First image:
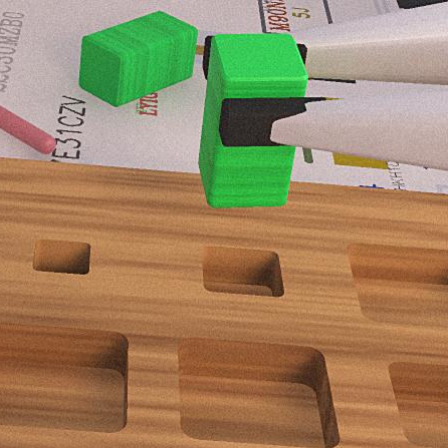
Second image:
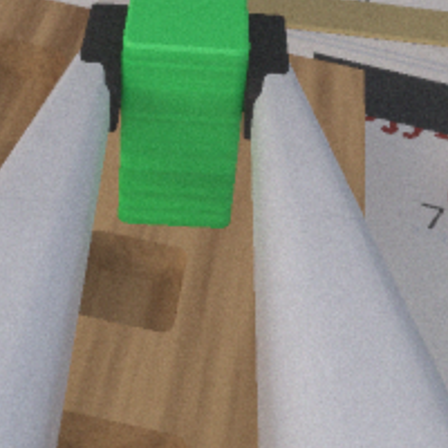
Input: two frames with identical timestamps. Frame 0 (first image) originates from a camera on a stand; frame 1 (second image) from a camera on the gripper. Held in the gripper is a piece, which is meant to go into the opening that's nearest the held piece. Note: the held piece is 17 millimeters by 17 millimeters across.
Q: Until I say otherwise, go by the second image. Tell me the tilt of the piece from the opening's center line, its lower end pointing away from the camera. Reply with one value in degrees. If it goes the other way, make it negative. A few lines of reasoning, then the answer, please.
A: If it were straight, the piece would be seen about 45° from end-on
It's seen about 47° from end-on
Its tail end leans 47 - 45 = 2° further from the camera, so its lower end points nearer to the camera
=> -2

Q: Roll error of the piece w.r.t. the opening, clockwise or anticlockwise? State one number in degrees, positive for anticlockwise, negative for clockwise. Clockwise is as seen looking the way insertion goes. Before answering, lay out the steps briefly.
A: Across its lower end, its midline runs from [125, 186] to [226, 192]
Matched to the opening, that would run from [126, 182] to [226, 196]
So it's rolled about 7° anticlockwise
=> 7

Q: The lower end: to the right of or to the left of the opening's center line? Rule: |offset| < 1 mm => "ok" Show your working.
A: Lower end at [176, 189], opening at [129, 278]
Gap along the axis ≈ 19.7 mm
Pushed straight in, it lands at [158, 271]
Its miss has a component of 26.6 px to the right
Scale that way ≈ 5.97 px/mm
Offset = 26.6 / 5.97 = 4.5 mm
=> right

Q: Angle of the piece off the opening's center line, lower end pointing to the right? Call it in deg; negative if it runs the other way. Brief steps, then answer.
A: Lower end at [176, 189]
30 mm back along its center line: [187, 30]
If it were straight, that would be at [209, 38]
The difference has a component of 23.8 px to the left
At about 7.08 px/mm, that's 23.8 / 7.08 = 3.4 mm
Its tail end leans asin(3.4 / 30) = 7° that way, so its lower end points to the right
=> 7

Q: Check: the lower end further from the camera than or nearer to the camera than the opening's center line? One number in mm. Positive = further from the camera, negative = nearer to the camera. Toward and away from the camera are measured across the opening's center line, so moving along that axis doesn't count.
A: 2.6

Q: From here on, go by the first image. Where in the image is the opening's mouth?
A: [242, 270]

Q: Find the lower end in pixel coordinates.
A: [241, 184]

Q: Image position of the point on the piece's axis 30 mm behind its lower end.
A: [257, 66]

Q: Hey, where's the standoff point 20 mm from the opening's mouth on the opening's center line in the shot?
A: [255, 194]

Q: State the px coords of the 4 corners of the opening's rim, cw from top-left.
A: [200, 245], [277, 251], [285, 297], [204, 291]

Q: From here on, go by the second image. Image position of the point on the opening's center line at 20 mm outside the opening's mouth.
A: [146, 194]

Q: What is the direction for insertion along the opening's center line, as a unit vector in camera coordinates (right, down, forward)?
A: [-0.20, 0.83, 0.53]

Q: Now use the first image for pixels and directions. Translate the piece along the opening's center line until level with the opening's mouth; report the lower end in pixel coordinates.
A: [228, 258]

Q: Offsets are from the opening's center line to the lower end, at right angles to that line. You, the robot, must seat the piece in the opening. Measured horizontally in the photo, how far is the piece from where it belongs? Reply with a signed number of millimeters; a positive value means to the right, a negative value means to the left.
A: -3.3 mm

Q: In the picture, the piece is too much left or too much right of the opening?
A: Too much left
